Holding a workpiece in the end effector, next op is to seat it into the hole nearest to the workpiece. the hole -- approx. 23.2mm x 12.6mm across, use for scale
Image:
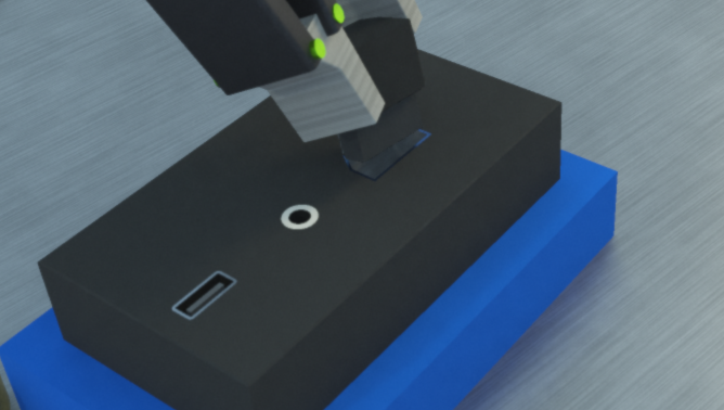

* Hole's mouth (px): [383, 148]
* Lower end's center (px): [378, 142]
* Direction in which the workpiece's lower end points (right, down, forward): [0.22, 0.89, 0.40]
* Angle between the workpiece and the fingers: 15.5°
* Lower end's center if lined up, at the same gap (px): [382, 138]
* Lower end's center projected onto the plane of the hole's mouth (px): [379, 152]
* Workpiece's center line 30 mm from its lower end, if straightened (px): [369, 47]
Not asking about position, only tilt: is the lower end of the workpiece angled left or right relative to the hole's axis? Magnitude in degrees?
Right, 8.3°
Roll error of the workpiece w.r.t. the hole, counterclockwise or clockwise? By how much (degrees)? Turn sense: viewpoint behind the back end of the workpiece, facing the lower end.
Clockwise, 3.7°
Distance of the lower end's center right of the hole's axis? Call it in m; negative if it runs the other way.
-0.0011
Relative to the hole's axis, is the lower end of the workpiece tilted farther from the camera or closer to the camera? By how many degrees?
Closer, 15.7°
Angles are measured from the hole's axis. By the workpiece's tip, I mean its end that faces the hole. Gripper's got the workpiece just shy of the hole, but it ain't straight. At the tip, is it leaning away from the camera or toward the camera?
Toward
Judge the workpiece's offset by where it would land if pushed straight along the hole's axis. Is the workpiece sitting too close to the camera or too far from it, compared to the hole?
Too close
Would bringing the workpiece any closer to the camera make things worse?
Yes
